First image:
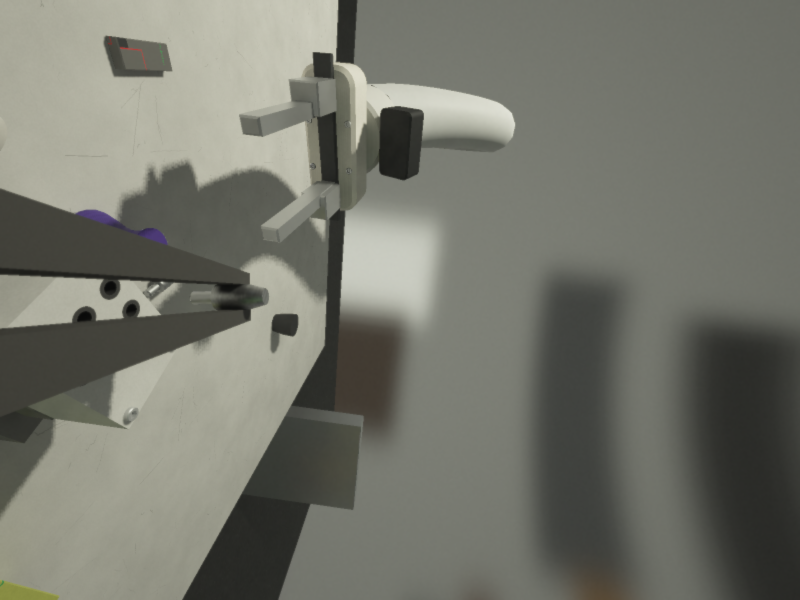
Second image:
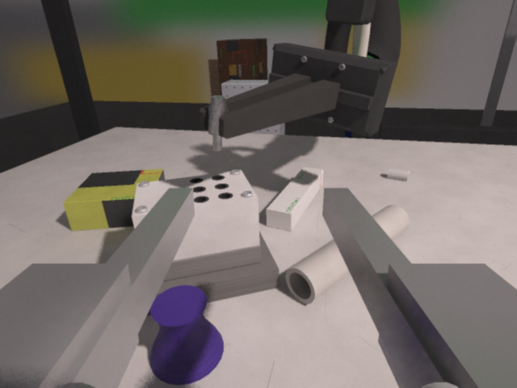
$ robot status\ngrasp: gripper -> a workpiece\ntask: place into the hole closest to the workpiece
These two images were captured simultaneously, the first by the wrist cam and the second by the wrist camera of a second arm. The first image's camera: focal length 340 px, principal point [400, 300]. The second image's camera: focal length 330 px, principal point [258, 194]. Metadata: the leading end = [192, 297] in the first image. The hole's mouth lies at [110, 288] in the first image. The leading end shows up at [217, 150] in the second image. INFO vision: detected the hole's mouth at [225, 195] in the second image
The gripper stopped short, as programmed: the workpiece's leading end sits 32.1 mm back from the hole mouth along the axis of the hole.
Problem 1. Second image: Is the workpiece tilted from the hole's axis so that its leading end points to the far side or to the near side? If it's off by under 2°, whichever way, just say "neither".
far side
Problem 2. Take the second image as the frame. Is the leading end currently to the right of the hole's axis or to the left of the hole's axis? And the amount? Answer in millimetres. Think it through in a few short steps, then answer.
Leading end at [217, 150], hole at [225, 195]
Gap along the axis ≈ 32.1 mm
Pushed straight in, it lands at [221, 198]
Its miss has a component of 4.3 px left
Scale that way ≈ 1.56 px/mm
Offset = 4.3 / 1.56 = 2.8 mm
Answer: 2.8 mm left
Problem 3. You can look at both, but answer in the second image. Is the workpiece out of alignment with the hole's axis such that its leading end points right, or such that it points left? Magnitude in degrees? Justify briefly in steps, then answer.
Leading end at [217, 150]
30 mm back along its center line: [218, 99]
If it were straight, that would be at [212, 98]
The difference has a component of 5.8 px right
At about 1.82 px/mm, that's 5.8 / 1.82 = 3.2 mm
Its back end leans asin(3.2 / 30) = 6° that way, so its leading end points left
Answer: 6° left
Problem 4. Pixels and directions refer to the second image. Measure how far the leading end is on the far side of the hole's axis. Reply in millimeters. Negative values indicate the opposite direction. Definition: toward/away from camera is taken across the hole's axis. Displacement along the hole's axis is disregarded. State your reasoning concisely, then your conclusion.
The second image: leading end at [217, 150], hole at [225, 195]
The first image: leading end at [192, 297], hole at [110, 288]
Let g be the gap along the axis, d the offset away from the second image's camera, and s the offset to the right in the second image
s ≈ -2.8 mm
In the second image it looks 27.5 mm out along the axis: 0.9 g + 0.44 d = 27.5
In the first image it looks 26.8 mm out along the axis: 0.75 g - 0.43 d - 0.5 s = 26.8
Solving: g = 32.1 mm, d = -3.1 mm
Answer: -3.1
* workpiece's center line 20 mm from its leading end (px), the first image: [238, 297]
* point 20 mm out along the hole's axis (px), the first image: [157, 294]
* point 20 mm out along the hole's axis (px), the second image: [223, 167]
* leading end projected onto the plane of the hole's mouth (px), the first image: [118, 288]
